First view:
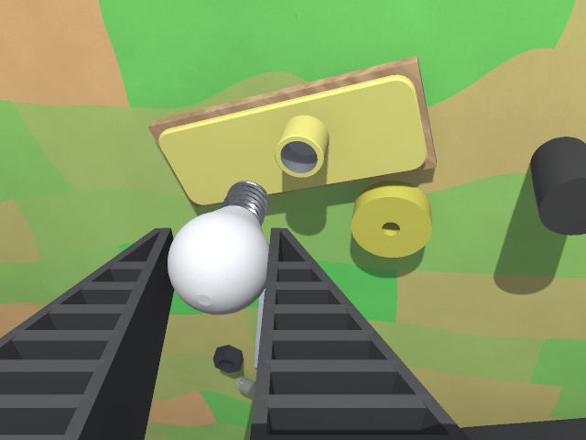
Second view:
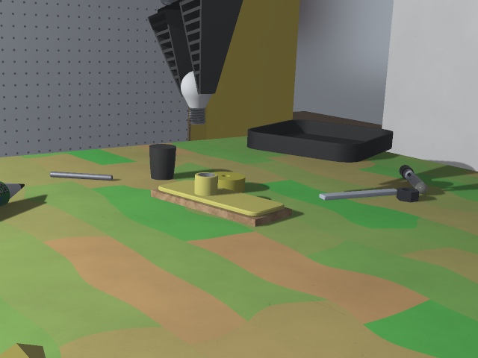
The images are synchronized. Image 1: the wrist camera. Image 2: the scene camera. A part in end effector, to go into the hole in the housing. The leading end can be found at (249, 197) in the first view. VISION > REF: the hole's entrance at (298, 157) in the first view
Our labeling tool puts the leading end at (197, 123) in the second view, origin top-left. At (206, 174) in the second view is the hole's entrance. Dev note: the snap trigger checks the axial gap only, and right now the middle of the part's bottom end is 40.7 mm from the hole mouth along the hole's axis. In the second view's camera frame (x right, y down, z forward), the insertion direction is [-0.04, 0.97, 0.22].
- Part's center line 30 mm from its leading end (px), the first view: (215, 273)
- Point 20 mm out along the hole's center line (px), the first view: (287, 191)
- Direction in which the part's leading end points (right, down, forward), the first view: [0.17, -0.62, 0.77]
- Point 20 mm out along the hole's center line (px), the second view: (207, 148)
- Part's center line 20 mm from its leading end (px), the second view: (197, 96)
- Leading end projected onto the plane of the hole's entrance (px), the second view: (196, 177)
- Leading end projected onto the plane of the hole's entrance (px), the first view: (280, 125)

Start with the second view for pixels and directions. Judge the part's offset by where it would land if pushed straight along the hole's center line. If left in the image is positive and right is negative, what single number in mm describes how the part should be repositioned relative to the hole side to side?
-8 mm

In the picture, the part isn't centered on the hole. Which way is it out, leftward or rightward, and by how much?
Leftward, 8 mm

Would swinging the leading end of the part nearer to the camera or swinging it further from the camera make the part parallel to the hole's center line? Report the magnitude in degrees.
Nearer, 0.7°

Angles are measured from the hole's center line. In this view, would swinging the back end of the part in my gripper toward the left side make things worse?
Yes

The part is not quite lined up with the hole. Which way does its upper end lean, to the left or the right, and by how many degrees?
To the left, 2.2°

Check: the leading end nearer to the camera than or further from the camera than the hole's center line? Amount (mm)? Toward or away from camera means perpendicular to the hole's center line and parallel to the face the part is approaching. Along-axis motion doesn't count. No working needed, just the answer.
Nearer, 11 mm

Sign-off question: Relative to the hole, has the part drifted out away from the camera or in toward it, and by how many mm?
In toward the camera, 11 mm
